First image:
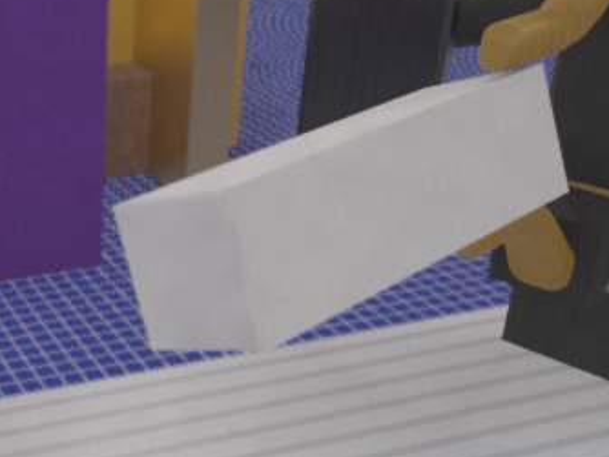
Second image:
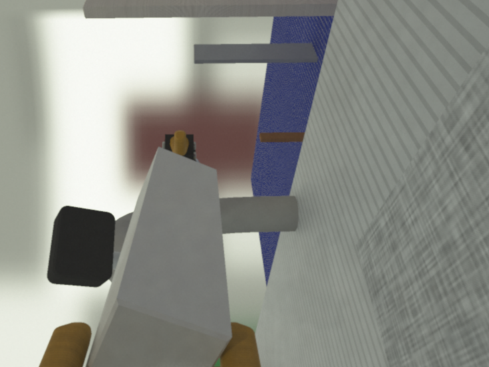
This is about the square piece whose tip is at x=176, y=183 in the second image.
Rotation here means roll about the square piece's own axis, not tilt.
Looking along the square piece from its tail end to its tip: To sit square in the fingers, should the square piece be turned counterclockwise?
yes

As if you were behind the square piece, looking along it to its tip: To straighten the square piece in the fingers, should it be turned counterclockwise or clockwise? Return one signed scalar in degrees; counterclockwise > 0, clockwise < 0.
+23.0
